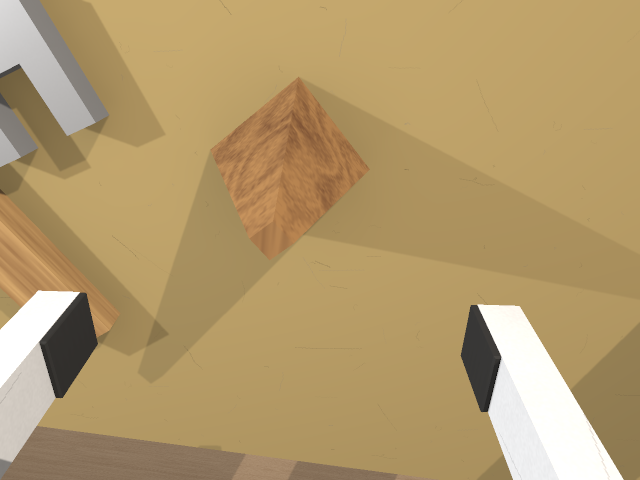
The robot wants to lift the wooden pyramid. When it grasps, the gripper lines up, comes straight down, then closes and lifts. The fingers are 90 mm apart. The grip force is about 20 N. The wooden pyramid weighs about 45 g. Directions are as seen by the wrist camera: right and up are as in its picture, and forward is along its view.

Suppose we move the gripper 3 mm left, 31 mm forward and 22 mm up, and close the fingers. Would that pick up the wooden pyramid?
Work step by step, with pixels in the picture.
Open fingertips: [128, 229] and [424, 238]
Their height above the table: 70 mm
Way in: clear.
The fingers overlap it by 7 mm from their tips.
Width at the pads: 16 mm
Once gripped, the pads press on it about 20° from head-on.
Weight: about 45 g
Center of mass: [286, 178], 0 mm horizontally from the middle of where it's gripped
The pads can hold that.
Answer: Yes

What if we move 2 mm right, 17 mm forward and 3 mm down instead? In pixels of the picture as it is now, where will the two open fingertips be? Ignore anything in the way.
[127, 320] and [453, 330]

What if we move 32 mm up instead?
[93, 186] and [465, 197]
